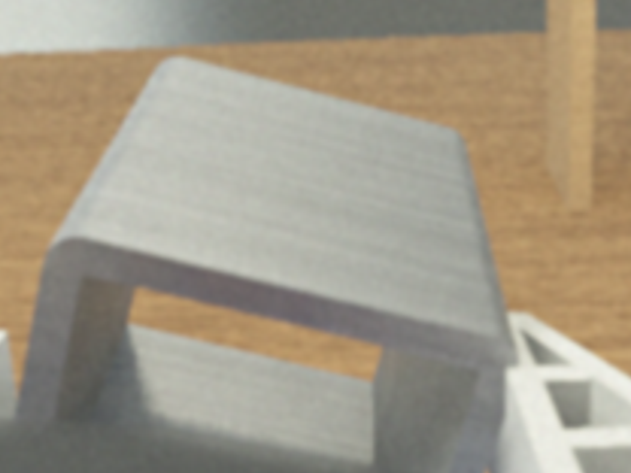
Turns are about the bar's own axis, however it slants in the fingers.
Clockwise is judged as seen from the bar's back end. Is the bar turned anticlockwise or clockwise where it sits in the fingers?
Clockwise
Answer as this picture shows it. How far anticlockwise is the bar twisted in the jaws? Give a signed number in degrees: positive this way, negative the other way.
-17
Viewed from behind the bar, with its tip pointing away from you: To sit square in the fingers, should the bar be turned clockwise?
No
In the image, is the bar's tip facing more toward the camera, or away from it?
Away
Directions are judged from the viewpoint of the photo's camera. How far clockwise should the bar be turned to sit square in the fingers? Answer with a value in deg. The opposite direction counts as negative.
-17
